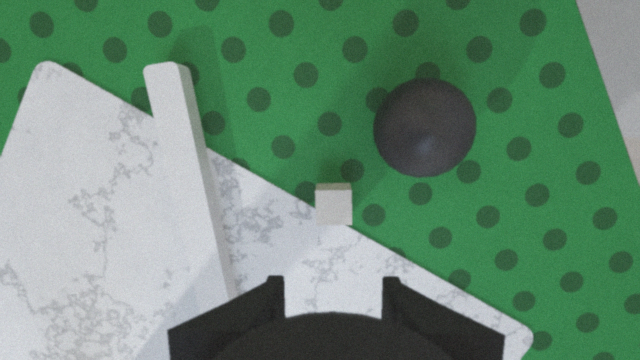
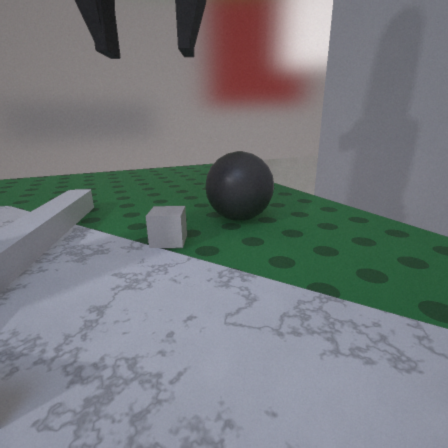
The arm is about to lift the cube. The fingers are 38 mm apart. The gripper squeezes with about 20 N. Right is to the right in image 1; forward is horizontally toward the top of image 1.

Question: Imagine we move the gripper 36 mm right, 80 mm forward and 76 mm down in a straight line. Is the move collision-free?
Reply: No
